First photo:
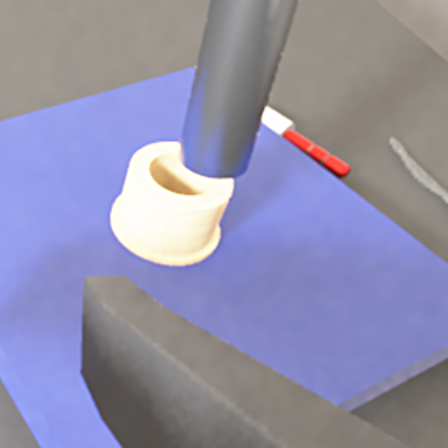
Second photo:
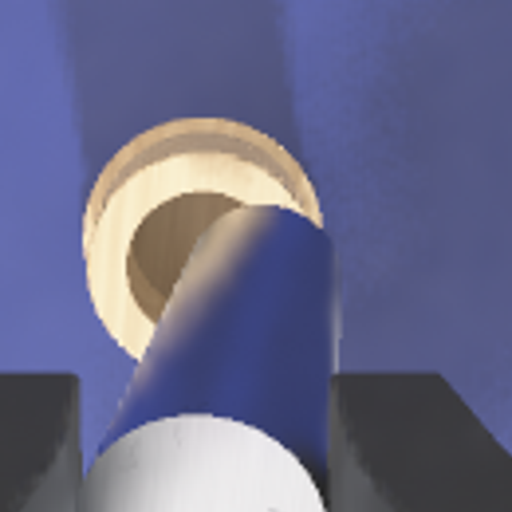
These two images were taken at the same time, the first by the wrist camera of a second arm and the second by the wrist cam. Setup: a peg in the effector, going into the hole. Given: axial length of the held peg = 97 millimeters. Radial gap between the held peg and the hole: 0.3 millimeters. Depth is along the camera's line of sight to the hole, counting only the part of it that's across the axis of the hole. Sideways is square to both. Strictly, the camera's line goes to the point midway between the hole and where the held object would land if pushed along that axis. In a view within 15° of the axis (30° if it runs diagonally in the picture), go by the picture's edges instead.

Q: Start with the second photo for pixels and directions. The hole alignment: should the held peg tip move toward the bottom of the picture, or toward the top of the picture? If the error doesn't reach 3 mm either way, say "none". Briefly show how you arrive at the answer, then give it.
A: Tip at (264, 281), hole at (202, 266)
Gap along the axis ≈ 12.3 mm
Pushed straight in, it lands at (261, 263)
Its miss has a component of 3.8 px toward the top of the picture
Scale that way ≈ 6.89 px/mm
Offset = 3.8 / 6.89 = 0.6 mm
=> none
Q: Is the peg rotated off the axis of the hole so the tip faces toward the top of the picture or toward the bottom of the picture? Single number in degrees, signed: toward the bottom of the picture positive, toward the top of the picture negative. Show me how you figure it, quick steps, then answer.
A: Tip at (264, 281)
50 mm back along its center line: (238, 382)
If it were straight, that would be at (279, 378)
The difference has a component of 4.7 px toward the bottom of the picture
At about 8.95 px/mm, that's 4.7 / 8.95 = 0.5 mm
Its back end leans asin(0.5 / 50) = 1° that way, so its tip points toward the top of the picture
=> -1
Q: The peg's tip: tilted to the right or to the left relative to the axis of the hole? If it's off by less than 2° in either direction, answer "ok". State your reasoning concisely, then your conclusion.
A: Tip at (264, 281)
50 mm back along its center line: (238, 382)
If it were straight, that would be at (279, 378)
The difference has a component of 41.2 px to the left
At about 9.3 px/mm, that's 41.2 / 9.3 = 4.4 mm
Its back end leans asin(4.4 / 50) = 5° that way, so its tip points to the right
=> Right
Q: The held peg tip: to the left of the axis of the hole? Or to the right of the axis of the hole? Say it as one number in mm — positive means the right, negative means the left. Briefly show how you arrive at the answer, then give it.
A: Tip at (264, 281), hole at (202, 266)
Gap along the axis ≈ 12.3 mm
Pushed straight in, it lands at (261, 263)
Its miss has a component of 58.8 px to the right
Scale that way ≈ 7.03 px/mm
Offset = 58.8 / 7.03 = 8.4 mm
=> 8.4
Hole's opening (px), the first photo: (181, 173)
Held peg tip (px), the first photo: (212, 159)
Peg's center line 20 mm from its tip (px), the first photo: (226, 104)
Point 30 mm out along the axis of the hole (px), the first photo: (206, 99)
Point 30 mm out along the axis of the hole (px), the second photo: (202, 315)
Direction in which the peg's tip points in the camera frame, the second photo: [0.09, -0.16, 0.98]
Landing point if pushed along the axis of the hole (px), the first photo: (201, 188)
